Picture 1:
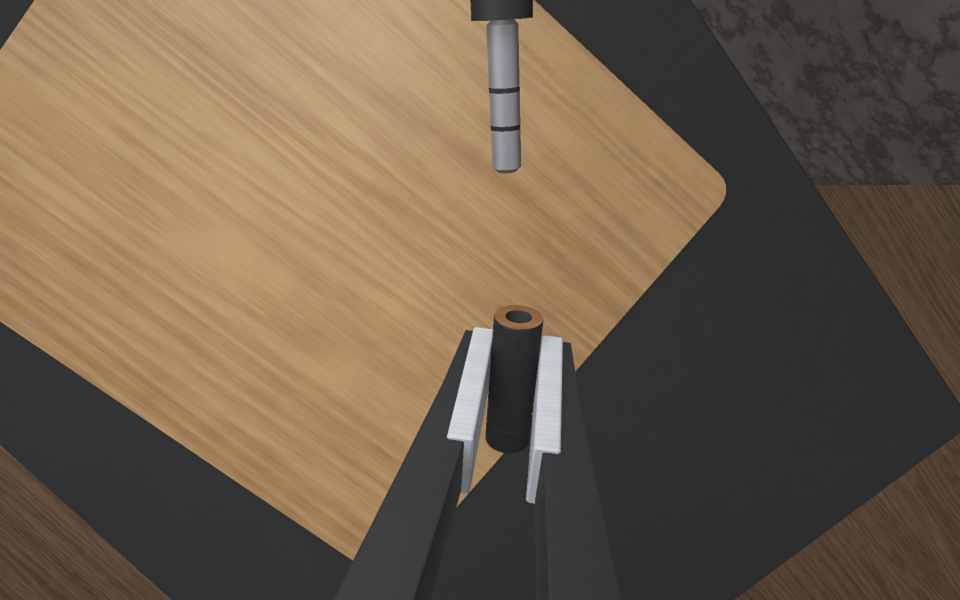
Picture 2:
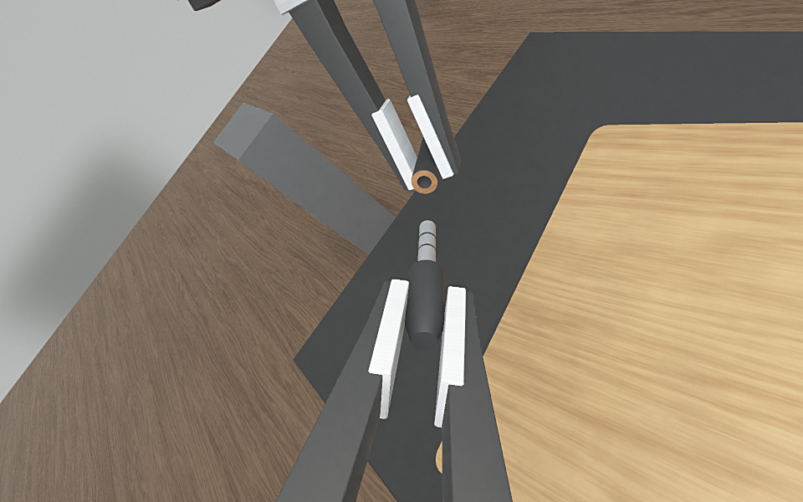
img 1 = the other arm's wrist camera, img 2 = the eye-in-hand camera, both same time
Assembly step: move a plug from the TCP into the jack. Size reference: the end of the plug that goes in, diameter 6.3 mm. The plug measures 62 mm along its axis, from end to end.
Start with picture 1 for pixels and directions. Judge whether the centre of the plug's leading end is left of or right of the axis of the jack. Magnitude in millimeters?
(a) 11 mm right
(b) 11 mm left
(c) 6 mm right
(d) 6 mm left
d

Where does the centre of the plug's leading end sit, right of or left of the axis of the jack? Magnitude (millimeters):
6 mm left

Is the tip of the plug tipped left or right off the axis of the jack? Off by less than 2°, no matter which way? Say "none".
Right

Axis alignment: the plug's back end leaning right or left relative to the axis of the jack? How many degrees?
6° left

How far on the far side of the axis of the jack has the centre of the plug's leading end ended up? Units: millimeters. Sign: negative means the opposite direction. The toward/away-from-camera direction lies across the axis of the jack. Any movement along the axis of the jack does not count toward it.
+2

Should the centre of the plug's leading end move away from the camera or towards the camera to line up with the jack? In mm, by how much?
2 mm towards
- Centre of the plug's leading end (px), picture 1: [506, 170]
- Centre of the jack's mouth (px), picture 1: [518, 316]
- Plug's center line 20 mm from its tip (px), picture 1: [503, 73]
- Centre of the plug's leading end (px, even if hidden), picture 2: [427, 226]
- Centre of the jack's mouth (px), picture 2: [424, 182]
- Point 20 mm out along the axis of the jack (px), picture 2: [418, 206]
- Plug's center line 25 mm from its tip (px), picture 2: [426, 264]
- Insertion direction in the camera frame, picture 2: [0.16, -0.61, 0.77]
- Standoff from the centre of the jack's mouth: 35 mm
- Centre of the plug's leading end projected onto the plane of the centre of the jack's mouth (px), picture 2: [436, 180]
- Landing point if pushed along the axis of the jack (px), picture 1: [496, 311]
